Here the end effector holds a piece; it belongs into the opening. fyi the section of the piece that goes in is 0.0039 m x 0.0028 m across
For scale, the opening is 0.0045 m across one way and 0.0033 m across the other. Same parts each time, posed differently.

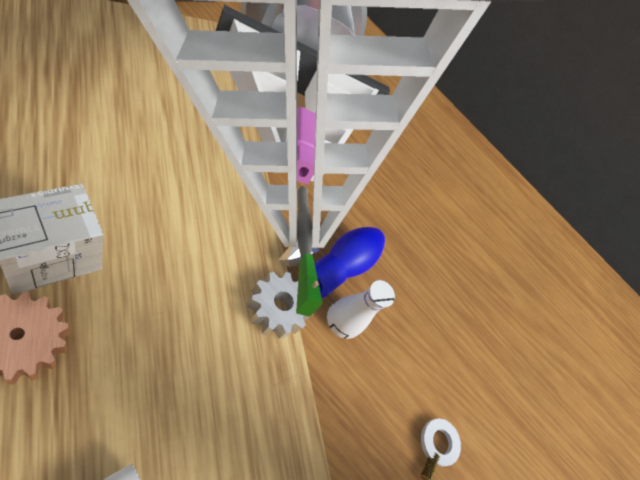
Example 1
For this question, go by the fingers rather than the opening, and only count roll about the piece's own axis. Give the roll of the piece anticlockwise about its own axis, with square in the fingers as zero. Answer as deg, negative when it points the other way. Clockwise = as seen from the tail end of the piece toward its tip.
-28
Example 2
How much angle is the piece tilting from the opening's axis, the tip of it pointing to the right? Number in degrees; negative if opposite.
-3
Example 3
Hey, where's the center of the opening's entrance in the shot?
(303, 172)
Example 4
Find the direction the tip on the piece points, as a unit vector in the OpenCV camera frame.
[-0.07, -0.75, 0.66]

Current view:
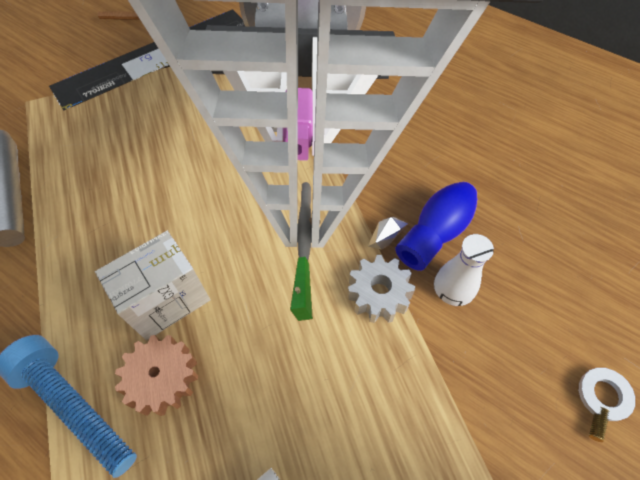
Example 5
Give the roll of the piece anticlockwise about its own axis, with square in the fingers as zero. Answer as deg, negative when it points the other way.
18
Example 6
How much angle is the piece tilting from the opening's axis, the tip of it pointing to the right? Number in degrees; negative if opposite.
1
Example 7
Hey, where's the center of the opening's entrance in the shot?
(297, 149)
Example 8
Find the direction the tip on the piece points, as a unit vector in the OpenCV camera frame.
[0.01, -0.81, 0.59]

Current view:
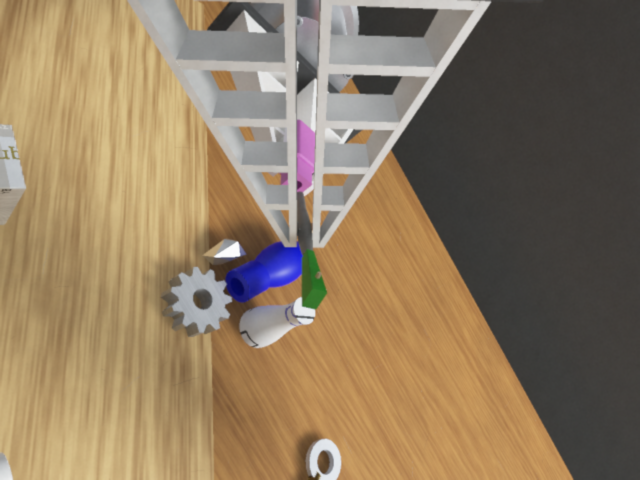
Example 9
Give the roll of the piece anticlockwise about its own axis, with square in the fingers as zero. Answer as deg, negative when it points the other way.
-23
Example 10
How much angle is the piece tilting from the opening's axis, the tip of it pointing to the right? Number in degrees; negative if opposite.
-5
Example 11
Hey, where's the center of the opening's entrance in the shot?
(296, 185)
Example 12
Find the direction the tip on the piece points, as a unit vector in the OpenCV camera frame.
[-0.12, -0.65, 0.75]
